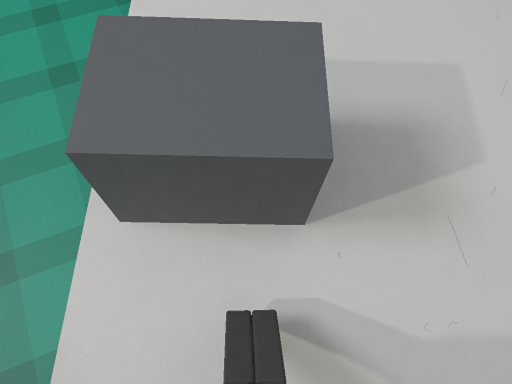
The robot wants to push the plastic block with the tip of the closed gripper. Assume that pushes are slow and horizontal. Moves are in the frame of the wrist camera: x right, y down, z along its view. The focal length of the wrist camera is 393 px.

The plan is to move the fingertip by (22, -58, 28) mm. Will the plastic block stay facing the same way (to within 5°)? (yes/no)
no

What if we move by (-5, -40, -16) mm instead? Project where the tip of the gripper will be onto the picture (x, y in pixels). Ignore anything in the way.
(233, 201)

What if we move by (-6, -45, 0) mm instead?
(233, 185)
